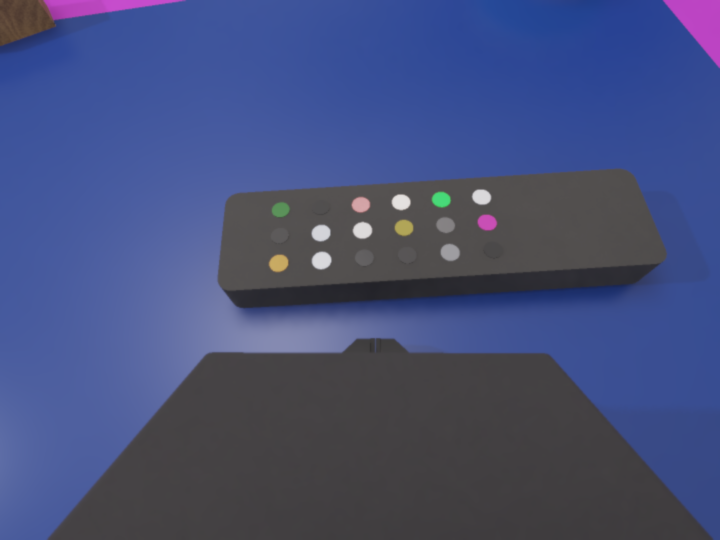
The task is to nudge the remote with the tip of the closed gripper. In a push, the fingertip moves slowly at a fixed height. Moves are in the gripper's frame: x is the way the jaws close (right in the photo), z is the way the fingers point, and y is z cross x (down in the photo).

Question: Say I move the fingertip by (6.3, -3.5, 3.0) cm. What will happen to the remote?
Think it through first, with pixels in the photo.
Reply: The push goes from (375, 346) to (529, 237).
In the photo, it goes mostly right.
The center of mass is at (432, 237).
The push's line passes below the center of mass.
Pushing right, below the center of mass, turns it counterclockwise.
Answer: It slides, and turns counterclockwise by about 15° (seen from above).
